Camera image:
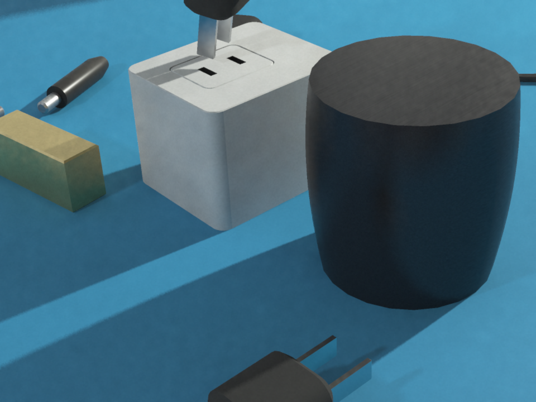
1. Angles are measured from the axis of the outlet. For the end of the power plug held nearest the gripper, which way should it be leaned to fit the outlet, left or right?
left
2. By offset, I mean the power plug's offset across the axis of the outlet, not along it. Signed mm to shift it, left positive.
-2.3 mm
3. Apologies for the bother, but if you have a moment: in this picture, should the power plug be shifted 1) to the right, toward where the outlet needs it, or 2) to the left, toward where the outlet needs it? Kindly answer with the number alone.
1
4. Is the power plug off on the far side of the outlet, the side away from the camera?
Yes
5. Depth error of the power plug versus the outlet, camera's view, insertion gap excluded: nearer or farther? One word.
farther
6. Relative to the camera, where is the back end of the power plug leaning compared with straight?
Toward the camera
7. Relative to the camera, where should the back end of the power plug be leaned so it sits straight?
Away from the camera
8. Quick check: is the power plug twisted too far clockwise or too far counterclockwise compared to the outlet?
counterclockwise
